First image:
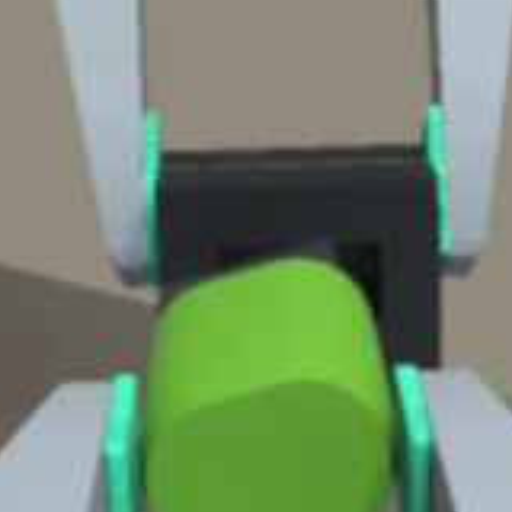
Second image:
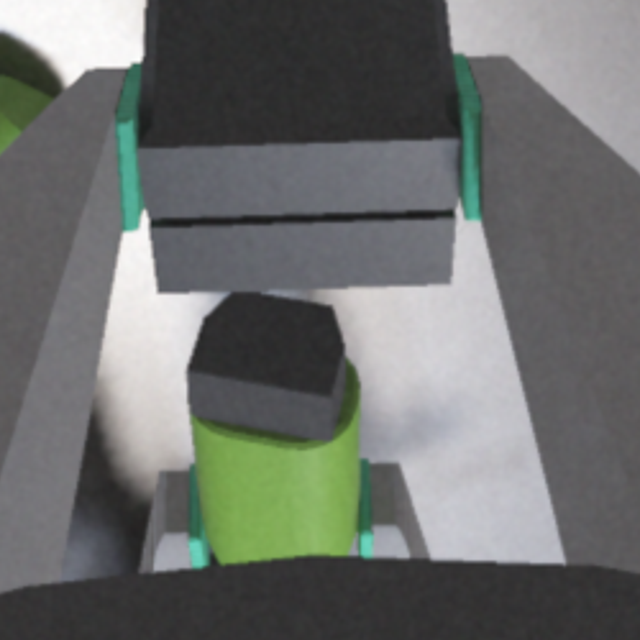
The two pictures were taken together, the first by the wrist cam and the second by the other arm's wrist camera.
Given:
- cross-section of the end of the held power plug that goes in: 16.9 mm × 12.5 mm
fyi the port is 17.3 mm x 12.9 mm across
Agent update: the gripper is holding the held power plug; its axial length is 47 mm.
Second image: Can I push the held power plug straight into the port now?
No. Roll the held power plug 14.7 degrees clockwise, as seen from its back end. Move the held power plug 4 mm right and 3 mm away from the camera. Then slide it straight in.
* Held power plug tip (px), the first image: [263, 323]
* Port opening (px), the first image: [300, 304]
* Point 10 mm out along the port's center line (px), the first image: [303, 327]
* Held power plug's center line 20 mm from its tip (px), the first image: [265, 380]
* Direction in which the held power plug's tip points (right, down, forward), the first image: [-0.05, -0.33, 0.94]
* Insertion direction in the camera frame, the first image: [-0.05, -0.33, 0.94]
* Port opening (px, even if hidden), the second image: [301, 193]
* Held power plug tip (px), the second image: [270, 338]
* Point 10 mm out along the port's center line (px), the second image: [303, 250]
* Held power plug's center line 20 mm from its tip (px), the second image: [276, 431]
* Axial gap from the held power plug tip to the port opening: 22 mm
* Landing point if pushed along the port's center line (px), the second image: [264, 220]
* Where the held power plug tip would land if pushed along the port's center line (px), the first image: [261, 272]
